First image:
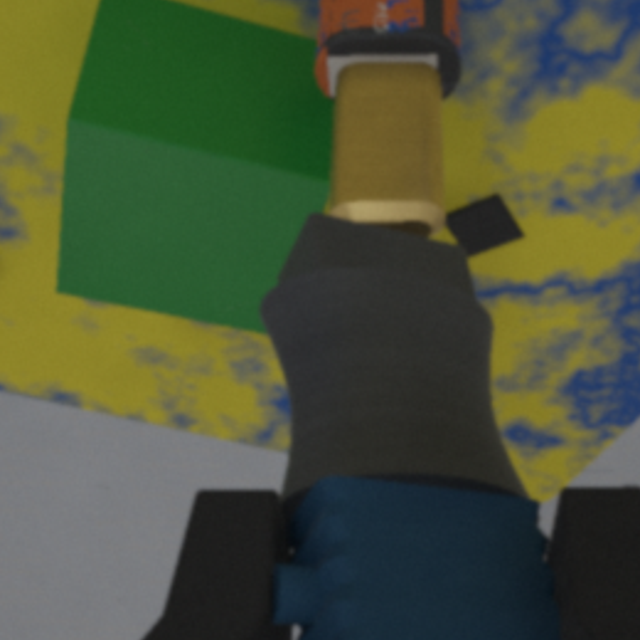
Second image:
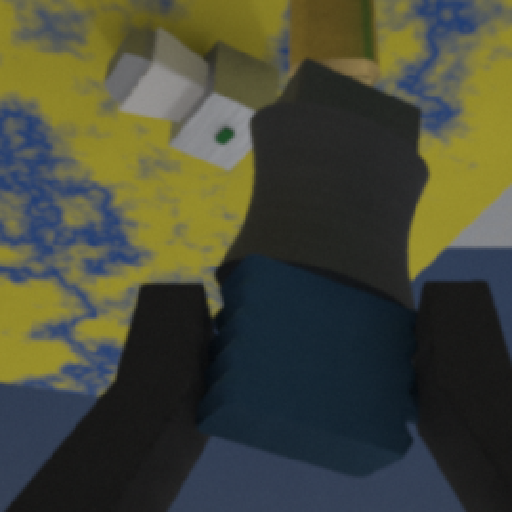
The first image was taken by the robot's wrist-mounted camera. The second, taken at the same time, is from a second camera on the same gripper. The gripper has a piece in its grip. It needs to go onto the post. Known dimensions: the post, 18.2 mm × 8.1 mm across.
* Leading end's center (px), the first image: x=371, y=262
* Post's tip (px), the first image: x=386, y=230
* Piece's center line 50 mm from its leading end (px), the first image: x=419, y=563
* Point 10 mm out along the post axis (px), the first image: x=385, y=279
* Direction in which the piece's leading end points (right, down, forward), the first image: [-0.14, -0.83, 0.55]
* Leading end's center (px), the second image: x=347, y=106
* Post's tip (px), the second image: x=335, y=81
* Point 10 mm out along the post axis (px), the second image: x=336, y=119
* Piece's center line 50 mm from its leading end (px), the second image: x=314, y=337
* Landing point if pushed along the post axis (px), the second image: x=346, y=81
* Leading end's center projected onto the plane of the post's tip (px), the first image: x=371, y=230

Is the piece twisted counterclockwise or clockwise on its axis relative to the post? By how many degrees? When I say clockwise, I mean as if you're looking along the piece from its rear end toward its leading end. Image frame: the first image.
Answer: Clockwise, 25.8 deg

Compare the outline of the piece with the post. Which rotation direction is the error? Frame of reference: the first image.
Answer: Clockwise

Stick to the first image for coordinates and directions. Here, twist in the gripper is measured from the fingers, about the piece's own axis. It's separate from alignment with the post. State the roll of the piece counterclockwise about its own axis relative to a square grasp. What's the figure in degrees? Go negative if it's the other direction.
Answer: -25.8

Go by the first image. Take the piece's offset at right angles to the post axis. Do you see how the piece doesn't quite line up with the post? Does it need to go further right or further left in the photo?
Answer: It needs to go further right.

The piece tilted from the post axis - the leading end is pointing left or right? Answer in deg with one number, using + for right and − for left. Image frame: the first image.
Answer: -7.9

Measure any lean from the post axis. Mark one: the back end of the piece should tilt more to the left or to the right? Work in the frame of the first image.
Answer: left
